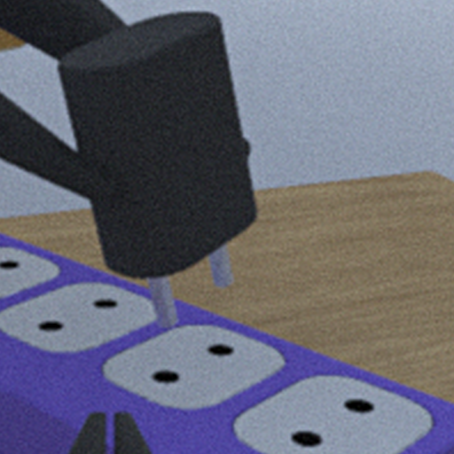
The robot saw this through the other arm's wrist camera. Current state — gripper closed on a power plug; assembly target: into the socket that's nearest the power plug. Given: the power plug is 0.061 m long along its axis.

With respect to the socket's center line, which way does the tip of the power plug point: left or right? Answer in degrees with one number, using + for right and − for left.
12
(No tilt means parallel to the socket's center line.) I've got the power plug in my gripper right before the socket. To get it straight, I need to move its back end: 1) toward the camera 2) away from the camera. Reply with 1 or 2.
2
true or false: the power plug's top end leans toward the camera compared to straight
true
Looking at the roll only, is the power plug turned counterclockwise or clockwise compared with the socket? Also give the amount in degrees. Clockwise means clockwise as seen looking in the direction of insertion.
1° clockwise
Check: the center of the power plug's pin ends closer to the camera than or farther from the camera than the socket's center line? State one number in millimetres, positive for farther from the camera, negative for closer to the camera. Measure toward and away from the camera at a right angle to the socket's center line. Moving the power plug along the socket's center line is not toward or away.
-7
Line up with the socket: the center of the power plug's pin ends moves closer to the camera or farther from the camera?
farther
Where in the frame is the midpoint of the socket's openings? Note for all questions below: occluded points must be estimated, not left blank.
(193, 363)
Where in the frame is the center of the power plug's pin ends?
(196, 303)
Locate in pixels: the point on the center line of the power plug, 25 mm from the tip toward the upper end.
(174, 199)
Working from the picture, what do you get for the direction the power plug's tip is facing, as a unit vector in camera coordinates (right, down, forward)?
[0.21, 0.92, 0.33]
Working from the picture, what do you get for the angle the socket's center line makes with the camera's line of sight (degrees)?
64
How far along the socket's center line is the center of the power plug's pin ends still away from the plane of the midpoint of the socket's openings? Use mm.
18 mm
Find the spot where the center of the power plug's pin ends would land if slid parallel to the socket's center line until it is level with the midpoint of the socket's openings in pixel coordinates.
(194, 376)
